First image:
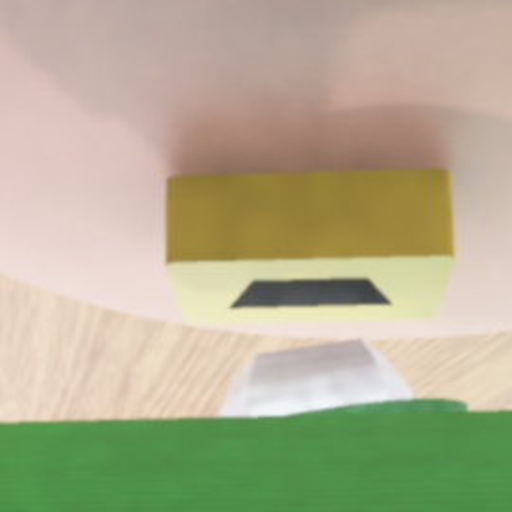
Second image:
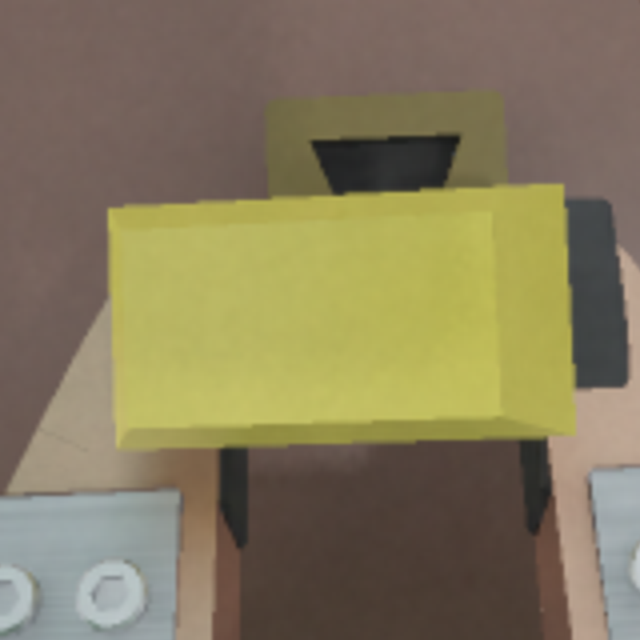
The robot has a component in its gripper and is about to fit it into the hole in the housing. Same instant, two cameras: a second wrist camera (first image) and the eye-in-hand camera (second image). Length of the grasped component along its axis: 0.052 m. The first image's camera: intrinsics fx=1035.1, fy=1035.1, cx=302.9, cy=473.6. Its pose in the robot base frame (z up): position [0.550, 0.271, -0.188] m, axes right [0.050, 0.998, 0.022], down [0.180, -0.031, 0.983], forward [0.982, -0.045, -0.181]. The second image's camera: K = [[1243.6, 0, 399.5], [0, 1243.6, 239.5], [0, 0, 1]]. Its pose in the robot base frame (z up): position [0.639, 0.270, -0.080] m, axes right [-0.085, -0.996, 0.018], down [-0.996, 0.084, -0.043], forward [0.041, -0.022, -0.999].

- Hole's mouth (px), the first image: (310, 293)
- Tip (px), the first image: (308, 356)
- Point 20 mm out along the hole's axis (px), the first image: (315, 480)
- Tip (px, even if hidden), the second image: (398, 313)
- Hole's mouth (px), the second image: (387, 172)
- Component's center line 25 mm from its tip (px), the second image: (365, 316)
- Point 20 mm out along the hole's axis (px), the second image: (389, 153)
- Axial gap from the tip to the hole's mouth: 11.9 mm
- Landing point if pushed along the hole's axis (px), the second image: (397, 311)
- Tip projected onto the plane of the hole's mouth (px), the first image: (305, 228)

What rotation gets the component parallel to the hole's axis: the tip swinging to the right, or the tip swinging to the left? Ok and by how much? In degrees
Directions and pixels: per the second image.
Left, 7.8 degrees

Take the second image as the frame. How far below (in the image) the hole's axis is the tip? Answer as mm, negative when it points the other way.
16.5

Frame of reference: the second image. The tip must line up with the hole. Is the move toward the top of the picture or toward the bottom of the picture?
Up

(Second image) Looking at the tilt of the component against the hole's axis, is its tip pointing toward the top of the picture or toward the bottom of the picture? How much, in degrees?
Down, 0.3 degrees
